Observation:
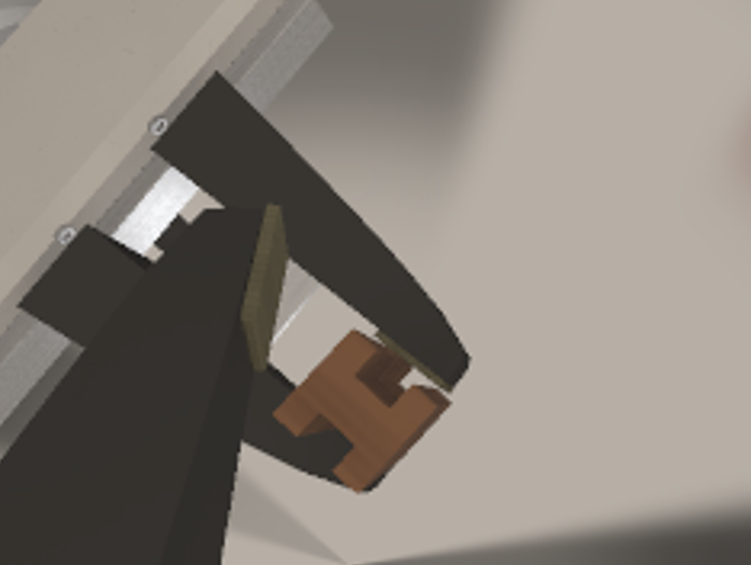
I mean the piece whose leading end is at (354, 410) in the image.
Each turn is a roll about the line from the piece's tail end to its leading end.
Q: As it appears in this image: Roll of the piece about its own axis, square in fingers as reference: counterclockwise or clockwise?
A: Clockwise
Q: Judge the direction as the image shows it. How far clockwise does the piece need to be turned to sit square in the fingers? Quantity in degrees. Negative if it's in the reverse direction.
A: -4.6
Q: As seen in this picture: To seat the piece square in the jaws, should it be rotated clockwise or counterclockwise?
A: Counterclockwise
